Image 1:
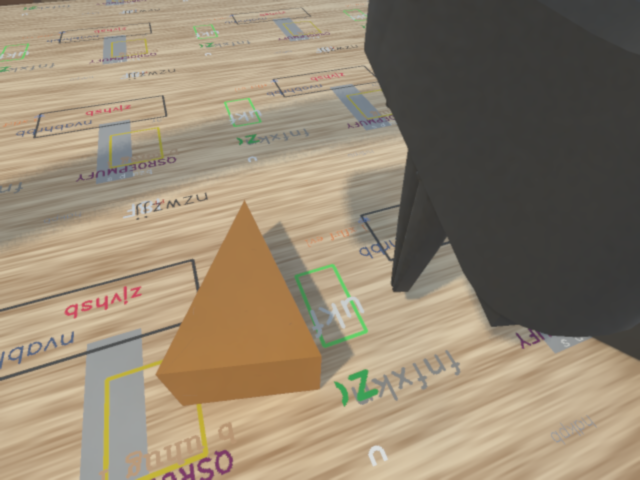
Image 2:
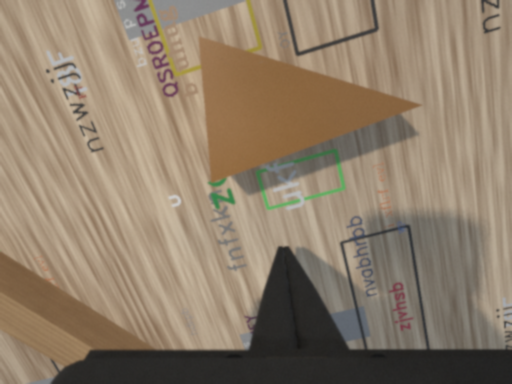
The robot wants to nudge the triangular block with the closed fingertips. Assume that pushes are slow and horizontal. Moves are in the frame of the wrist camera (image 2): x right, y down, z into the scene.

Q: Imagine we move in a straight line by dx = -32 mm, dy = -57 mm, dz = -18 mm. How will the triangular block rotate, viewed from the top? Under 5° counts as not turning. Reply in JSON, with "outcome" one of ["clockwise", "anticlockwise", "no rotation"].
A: {"outcome": "clockwise"}
